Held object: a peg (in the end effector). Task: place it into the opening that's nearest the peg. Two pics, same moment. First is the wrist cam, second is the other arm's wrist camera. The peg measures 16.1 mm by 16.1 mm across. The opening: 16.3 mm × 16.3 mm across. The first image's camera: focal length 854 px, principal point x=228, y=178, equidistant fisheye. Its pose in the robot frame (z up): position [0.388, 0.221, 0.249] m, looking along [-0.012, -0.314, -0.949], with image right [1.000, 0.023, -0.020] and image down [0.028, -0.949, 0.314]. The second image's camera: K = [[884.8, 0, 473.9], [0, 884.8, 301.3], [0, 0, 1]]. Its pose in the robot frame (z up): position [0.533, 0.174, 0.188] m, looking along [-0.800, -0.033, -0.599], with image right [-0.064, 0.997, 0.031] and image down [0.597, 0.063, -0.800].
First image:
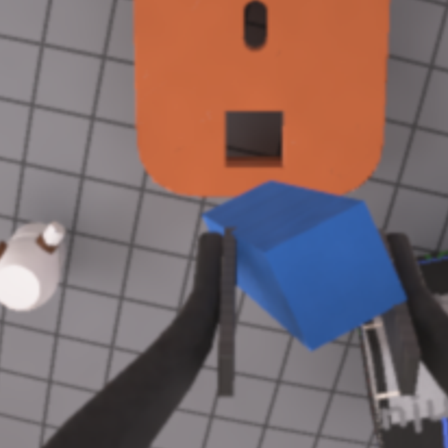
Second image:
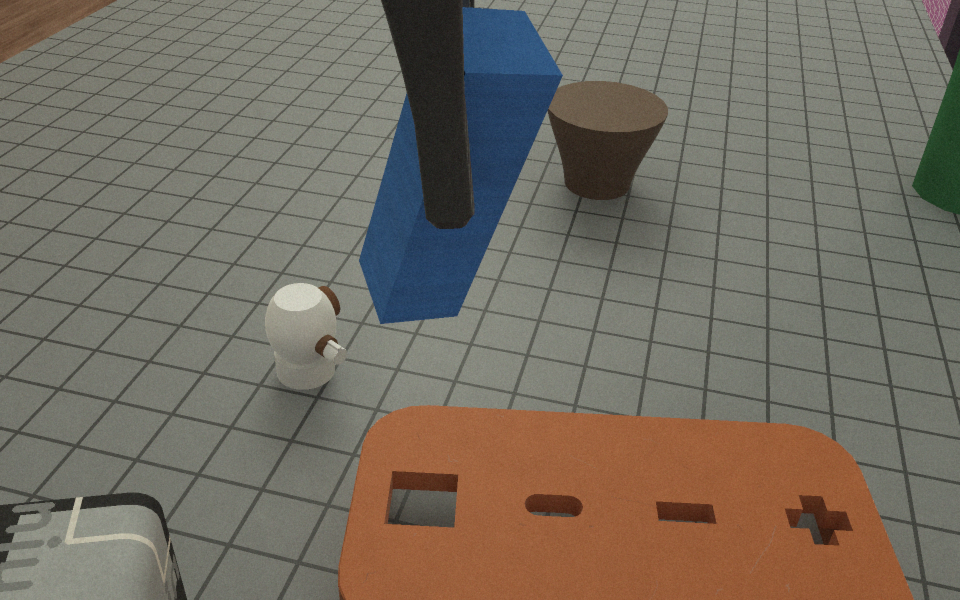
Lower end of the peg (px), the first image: x=252, y=231
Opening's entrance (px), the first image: x=254, y=139
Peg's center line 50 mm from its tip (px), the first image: x=320, y=267
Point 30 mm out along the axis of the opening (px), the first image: x=255, y=173
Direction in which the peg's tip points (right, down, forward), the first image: [-0.18, -0.05, 0.98]
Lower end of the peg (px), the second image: x=407, y=288
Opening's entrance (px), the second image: x=422, y=498
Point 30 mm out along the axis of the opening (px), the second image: x=421, y=407
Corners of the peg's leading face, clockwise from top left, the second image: x=358, y=260, x=432, y=255, x=457, y=316, x=380, y=324
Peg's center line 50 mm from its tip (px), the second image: x=479, y=87
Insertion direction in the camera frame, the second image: [-0.03, 0.80, 0.60]
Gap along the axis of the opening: 6.13 cm
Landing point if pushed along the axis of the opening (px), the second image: x=411, y=494
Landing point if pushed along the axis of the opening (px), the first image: x=250, y=148
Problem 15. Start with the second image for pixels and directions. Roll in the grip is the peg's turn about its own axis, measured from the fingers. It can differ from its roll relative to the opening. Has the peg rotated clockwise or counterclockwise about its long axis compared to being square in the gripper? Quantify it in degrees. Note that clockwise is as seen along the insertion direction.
Counterclockwise, 26°
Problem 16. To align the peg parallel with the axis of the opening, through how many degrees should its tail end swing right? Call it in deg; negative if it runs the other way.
-14
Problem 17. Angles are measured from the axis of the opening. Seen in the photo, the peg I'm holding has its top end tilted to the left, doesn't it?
No
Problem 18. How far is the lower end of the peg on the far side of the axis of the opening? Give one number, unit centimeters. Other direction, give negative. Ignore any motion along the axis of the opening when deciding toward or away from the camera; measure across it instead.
+0.13
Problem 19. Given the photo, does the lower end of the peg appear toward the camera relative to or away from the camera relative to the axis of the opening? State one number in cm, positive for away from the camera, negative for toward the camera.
+0.13
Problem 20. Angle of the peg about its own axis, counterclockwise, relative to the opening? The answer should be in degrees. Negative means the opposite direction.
+24
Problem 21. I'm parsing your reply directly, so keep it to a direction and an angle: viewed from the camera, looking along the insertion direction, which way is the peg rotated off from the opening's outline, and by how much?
counterclockwise 24°
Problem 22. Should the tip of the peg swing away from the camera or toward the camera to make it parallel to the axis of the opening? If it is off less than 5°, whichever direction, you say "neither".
Toward
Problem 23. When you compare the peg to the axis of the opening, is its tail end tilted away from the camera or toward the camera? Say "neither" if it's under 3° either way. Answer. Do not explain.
Toward
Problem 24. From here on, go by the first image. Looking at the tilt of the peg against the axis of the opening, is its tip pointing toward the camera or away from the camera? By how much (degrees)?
Away, 15°
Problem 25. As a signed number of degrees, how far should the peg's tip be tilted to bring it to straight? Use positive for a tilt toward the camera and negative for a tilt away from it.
+15°
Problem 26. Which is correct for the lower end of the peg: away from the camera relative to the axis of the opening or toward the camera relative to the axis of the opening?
Away
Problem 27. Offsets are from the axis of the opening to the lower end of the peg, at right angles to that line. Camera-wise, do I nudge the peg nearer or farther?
nearer
